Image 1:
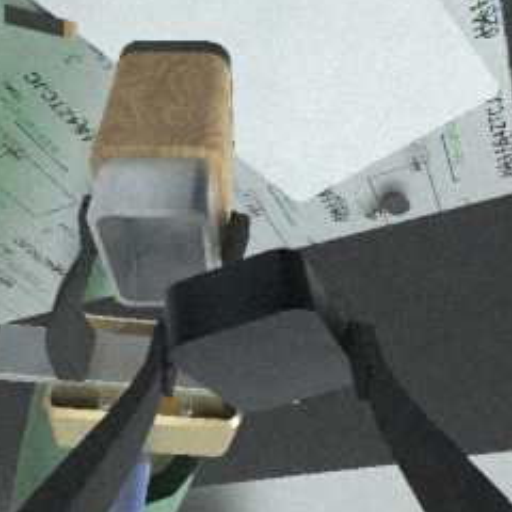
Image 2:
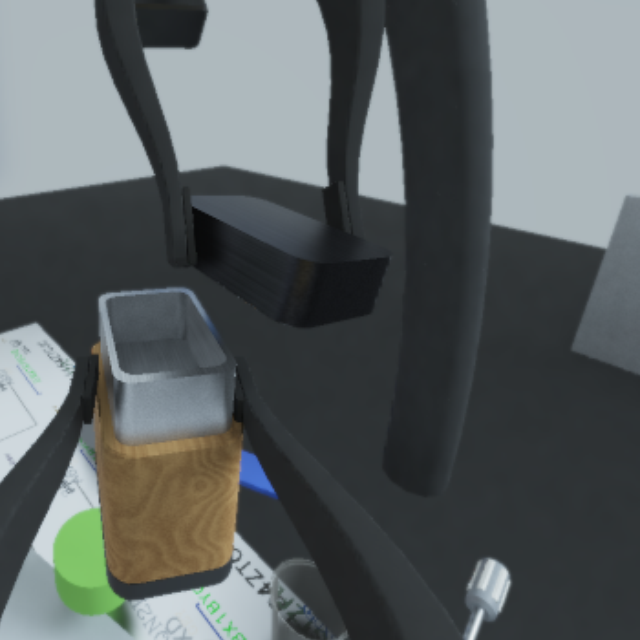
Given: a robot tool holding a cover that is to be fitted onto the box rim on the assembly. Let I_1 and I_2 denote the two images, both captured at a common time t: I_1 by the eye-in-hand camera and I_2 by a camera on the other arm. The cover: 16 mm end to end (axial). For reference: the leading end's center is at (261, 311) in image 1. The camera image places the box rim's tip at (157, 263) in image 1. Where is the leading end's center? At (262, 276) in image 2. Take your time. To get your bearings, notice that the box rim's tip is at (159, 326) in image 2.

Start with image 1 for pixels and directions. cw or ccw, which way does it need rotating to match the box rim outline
cw
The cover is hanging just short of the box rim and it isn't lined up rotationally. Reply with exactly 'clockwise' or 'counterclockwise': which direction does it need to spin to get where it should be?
clockwise
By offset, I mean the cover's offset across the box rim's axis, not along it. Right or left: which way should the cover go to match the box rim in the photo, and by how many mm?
Left, 29.3 mm
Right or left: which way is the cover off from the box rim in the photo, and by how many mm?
Right, 29.3 mm
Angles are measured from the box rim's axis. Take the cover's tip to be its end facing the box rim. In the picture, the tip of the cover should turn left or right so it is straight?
right
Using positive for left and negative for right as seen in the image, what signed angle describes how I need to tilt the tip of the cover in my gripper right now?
-9°
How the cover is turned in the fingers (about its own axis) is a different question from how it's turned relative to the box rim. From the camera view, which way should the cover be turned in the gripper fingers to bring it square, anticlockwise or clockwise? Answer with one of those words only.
clockwise
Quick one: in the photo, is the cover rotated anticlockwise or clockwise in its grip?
It's rotated anticlockwise in its grip.
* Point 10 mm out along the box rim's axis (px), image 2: (159, 294)
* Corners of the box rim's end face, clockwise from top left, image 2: (97, 293), (189, 286), (242, 370), (114, 385)
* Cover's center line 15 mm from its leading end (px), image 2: (275, 225)
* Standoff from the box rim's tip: 13.9 mm
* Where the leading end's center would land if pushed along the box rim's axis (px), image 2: (258, 319)
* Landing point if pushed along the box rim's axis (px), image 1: (261, 267)
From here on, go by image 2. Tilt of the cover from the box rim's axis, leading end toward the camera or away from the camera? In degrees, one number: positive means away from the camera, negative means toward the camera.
-2
